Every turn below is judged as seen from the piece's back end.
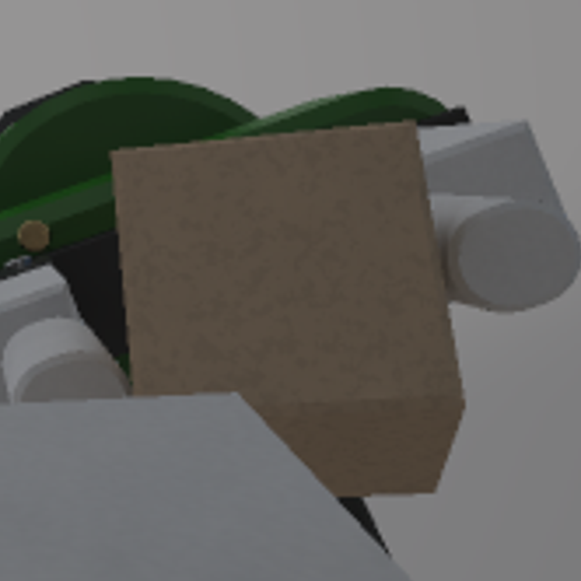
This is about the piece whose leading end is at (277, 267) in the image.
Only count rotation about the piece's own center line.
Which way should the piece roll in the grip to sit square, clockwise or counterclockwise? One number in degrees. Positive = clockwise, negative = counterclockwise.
+16
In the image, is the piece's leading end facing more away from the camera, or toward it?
Toward
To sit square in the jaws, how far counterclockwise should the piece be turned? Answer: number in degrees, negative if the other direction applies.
-16
